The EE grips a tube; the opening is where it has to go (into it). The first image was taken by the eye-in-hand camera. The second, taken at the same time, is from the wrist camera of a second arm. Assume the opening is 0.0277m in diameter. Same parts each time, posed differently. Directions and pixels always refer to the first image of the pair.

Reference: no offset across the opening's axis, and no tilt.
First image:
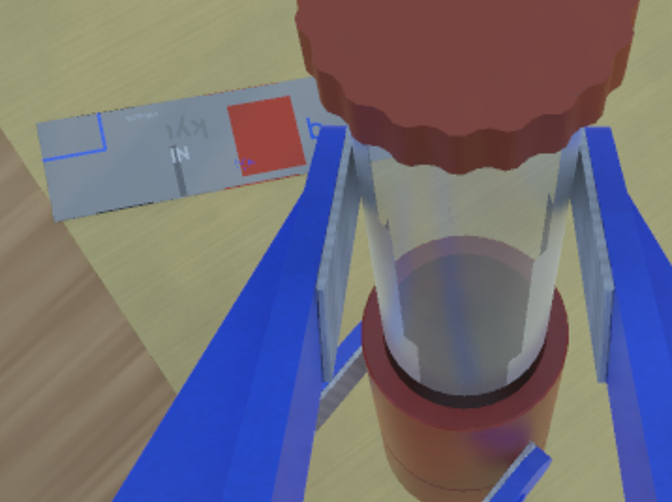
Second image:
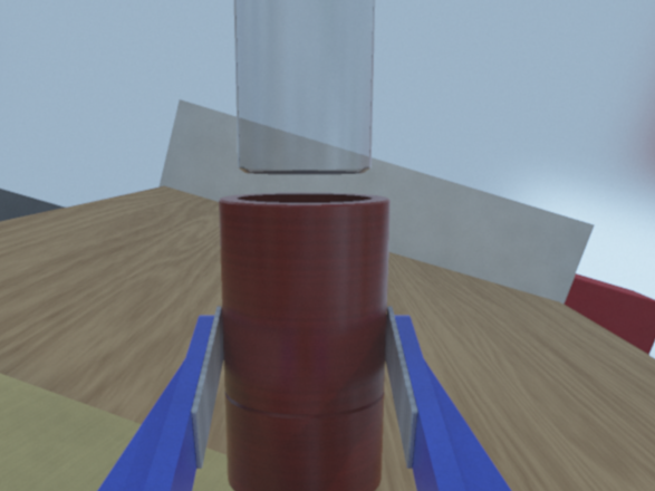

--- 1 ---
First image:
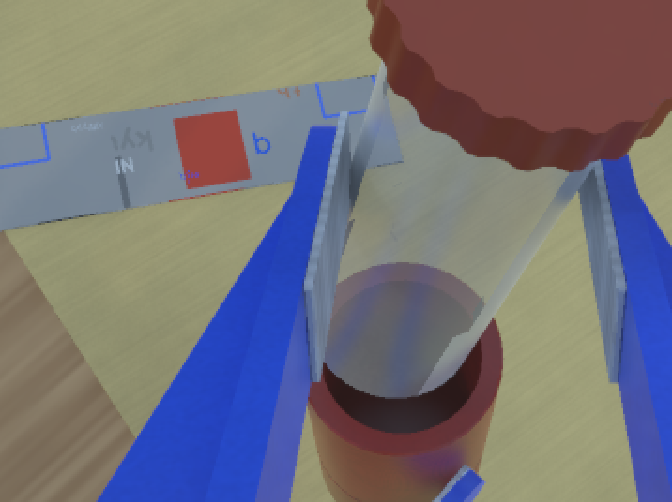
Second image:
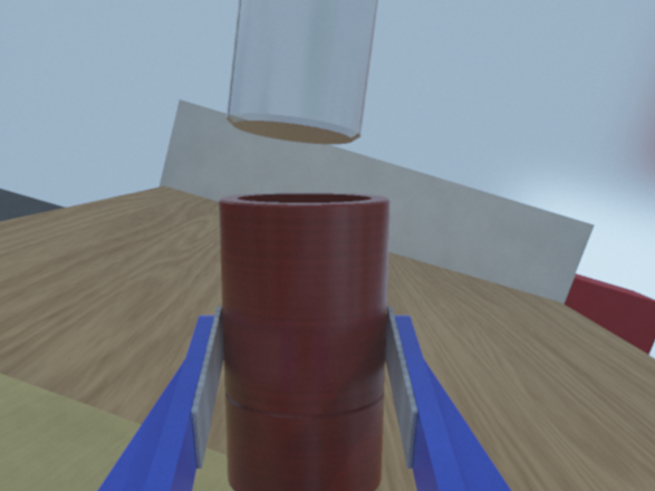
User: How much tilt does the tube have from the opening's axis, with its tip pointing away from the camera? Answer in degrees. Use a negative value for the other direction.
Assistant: -1

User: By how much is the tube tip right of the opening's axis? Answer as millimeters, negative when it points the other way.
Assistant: -2
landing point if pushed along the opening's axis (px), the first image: (391,346)
